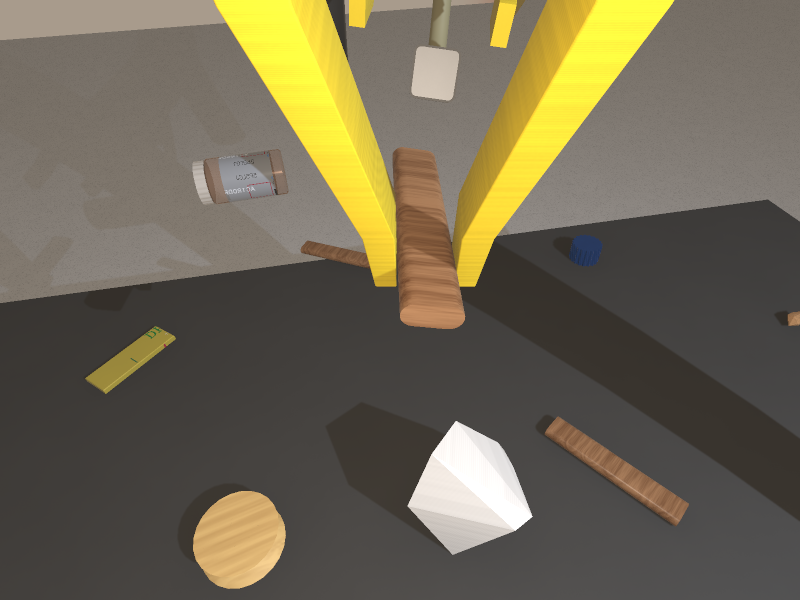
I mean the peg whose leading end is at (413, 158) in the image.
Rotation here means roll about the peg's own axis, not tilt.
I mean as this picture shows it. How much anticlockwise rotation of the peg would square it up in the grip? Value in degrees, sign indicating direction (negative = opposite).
10.1
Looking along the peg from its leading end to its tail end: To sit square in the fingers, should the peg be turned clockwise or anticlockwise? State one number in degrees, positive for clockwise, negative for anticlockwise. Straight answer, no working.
10.1
